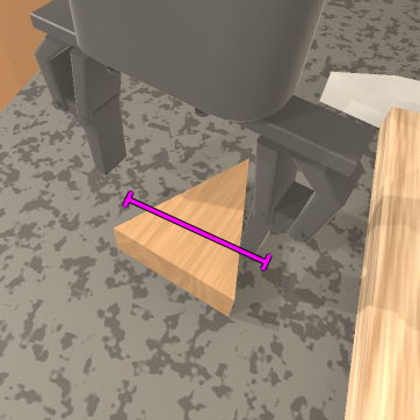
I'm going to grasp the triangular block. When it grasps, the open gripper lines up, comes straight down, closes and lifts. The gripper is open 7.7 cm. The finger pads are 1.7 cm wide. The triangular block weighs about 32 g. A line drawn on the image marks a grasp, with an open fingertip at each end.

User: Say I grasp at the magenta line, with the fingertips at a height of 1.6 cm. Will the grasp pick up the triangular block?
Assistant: Yes.
